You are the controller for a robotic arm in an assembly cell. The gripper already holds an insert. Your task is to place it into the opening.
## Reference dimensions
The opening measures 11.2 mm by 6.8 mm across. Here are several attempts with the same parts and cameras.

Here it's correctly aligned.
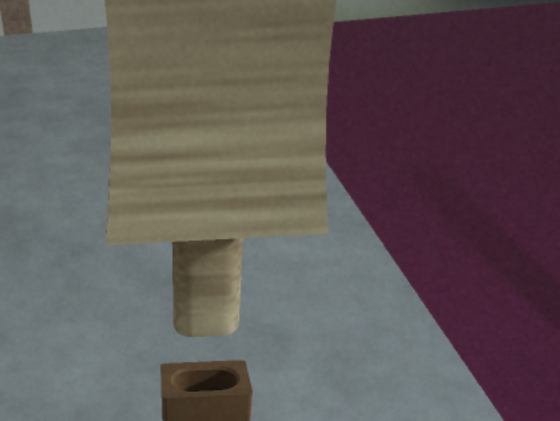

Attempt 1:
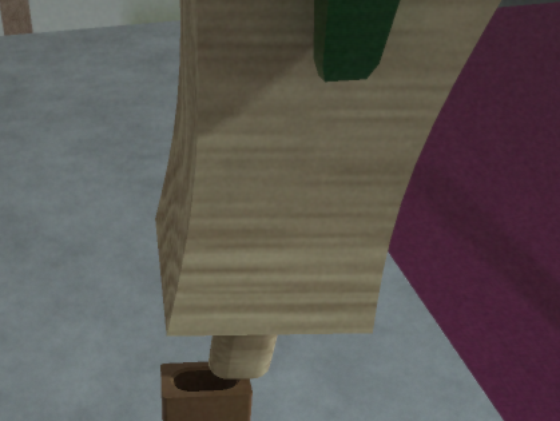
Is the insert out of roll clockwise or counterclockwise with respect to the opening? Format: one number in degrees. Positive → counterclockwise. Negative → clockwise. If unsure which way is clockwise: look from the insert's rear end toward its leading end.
+2
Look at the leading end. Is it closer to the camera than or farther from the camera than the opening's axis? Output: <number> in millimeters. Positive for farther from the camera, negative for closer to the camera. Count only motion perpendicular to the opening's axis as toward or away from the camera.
+2.5
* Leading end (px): (238, 365)
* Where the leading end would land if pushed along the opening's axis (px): (238, 371)

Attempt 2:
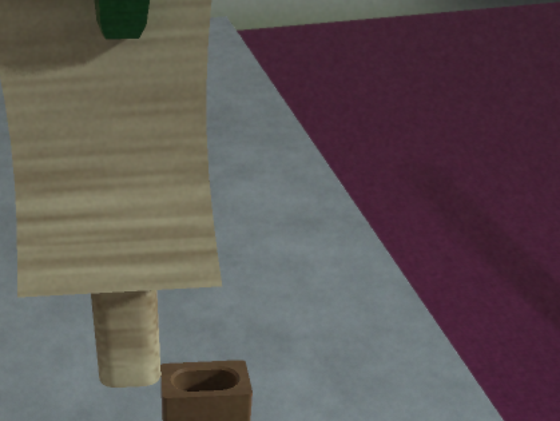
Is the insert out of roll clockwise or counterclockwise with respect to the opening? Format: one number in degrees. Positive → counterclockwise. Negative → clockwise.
-1
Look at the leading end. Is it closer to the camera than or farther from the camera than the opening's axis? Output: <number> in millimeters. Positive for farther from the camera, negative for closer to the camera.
-0.3
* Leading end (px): (130, 379)
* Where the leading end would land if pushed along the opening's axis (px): (130, 381)

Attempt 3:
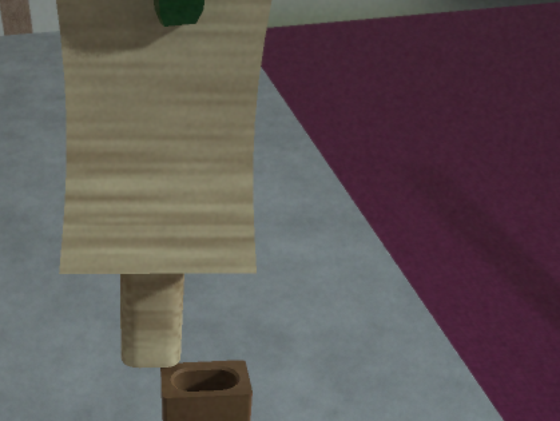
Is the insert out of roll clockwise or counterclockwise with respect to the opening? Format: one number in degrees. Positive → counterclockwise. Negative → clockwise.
+2
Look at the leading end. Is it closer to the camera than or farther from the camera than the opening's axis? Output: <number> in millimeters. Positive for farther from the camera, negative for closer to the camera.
+5.3
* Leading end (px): (150, 360)
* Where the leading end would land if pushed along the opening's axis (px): (150, 363)
